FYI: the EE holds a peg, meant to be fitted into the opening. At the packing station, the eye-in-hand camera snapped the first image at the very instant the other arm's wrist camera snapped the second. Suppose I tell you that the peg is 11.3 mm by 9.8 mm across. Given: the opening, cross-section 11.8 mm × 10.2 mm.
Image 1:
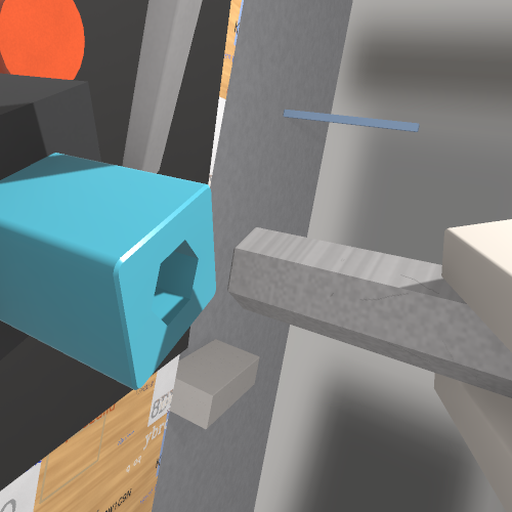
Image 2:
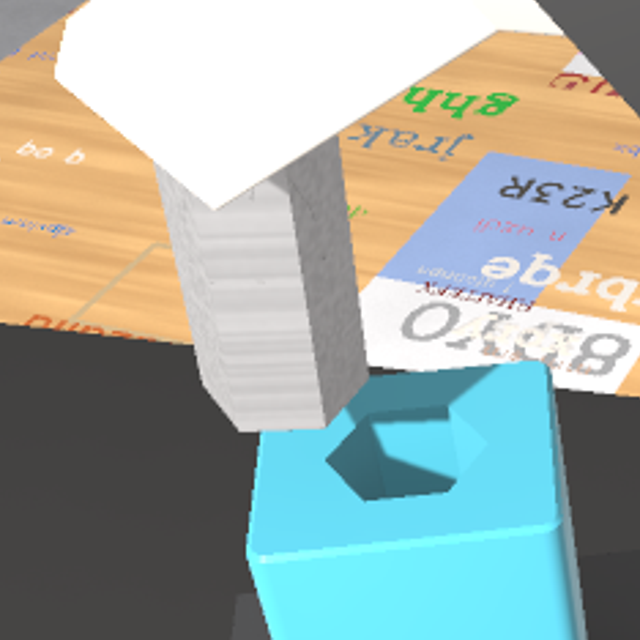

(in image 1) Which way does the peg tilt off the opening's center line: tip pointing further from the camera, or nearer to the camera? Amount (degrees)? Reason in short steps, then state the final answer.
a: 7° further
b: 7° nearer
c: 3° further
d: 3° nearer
If it were straight, the peg would be seen about 70° from end-on
It's seen about 63° from end-on
Its rear end leans 70 - 63 = 7° nearer to the camera, so its tip points further from the camera
=> a
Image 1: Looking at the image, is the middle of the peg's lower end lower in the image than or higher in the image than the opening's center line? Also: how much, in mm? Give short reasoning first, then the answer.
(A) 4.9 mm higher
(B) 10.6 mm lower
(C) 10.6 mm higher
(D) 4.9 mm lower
Tip at (247, 267), opening at (176, 282)
Gap along the axis ≈ 7.0 mm
Pushed straight in, it lands at (202, 253)
Its miss has a component of 35.5 px toward the top of the picture
Scale that way ≈ 7.28 px/mm
Offset = 35.5 / 7.28 = 4.9 mm
=> A
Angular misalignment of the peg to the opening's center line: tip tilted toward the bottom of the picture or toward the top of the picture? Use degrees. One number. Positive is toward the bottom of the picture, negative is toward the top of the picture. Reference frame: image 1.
1
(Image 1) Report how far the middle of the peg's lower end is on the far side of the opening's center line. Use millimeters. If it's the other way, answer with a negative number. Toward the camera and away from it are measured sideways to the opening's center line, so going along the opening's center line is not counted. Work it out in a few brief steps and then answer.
Image 1: tip at (247, 267), opening at (176, 282)
Image 2: tip at (287, 385), opening at (406, 451)
Let g be the gap along the axis, d the offset away from image 1's camera, and s the offset downward in image 1
s ≈ -4.9 mm
In image 1 it looks 8.5 mm out along the axis: 0.89 g + 0.46 d + 0.02 s = 8.5
In image 2 it looks -7.1 mm across the axis (right is positive): -0.63 d + 0.77 s = -7.1
Solving: g = 6.9 mm, d = 5.3 mm
=> 5.3
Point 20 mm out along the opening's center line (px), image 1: (327, 335)
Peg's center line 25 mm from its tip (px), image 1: (458, 323)
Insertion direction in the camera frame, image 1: [-0.84, -0.18, 0.51]
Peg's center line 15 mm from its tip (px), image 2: (257, 212)
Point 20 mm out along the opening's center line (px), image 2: (357, 215)
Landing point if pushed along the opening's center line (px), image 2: (307, 462)
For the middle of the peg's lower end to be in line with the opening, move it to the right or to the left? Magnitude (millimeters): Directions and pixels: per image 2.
Right, 7.1 mm
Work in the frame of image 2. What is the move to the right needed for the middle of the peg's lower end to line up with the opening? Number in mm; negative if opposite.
7.1
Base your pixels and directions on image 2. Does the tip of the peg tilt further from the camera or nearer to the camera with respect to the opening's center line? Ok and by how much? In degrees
Further, 7°
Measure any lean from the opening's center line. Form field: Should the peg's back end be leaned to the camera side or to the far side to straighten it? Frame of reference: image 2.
The back end should be leaned 7° to the far side.
